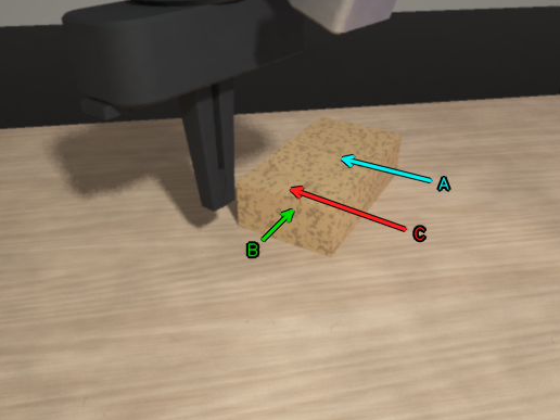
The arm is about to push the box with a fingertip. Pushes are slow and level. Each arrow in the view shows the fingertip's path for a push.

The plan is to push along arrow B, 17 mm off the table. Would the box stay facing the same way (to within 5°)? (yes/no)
yes
